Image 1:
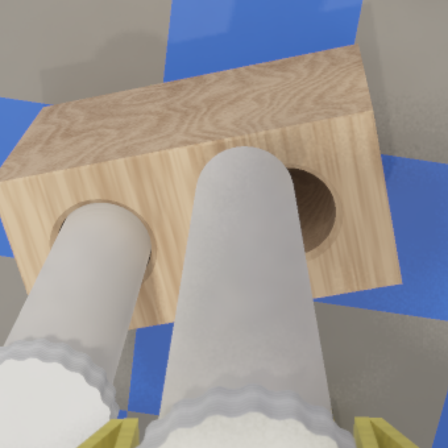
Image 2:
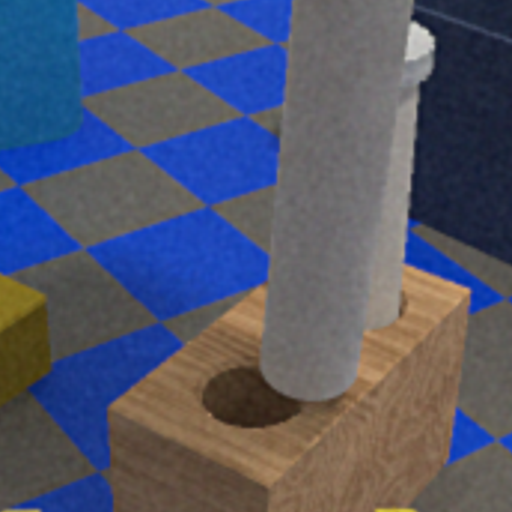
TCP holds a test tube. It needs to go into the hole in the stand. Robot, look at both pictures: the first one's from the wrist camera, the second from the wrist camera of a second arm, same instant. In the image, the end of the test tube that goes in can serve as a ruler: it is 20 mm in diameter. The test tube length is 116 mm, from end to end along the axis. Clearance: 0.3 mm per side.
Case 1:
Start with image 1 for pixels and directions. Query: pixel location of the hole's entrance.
(287,215)

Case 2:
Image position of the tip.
(244,193)

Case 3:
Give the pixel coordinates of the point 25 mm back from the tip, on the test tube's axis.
(245,231)

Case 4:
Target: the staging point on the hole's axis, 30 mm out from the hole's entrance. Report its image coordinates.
(286,281)

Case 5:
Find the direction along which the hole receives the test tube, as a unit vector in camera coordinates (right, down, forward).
[0.04, -0.45, 0.89]

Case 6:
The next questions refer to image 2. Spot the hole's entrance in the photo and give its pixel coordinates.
(251,391)

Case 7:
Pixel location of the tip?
(308,369)

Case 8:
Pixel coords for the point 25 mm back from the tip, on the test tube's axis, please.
(320,275)

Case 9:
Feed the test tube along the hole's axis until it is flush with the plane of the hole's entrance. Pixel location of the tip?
(307,390)

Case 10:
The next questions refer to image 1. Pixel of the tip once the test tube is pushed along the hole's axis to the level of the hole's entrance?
(246,182)

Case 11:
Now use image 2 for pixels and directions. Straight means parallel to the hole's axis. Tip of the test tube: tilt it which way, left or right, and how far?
2.9° to the right

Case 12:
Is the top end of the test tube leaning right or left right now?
Right

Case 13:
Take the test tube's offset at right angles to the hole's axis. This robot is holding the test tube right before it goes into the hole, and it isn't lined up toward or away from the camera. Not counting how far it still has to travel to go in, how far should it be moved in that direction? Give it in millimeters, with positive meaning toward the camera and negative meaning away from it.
+1.0 mm

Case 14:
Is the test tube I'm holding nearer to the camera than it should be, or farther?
It's farther than it should be.

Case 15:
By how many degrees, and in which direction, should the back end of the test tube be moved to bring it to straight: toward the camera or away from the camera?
6.6°, away from the camera

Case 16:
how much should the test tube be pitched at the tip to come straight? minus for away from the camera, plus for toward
+6.6°

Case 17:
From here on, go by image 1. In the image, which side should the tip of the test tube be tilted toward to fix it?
Right
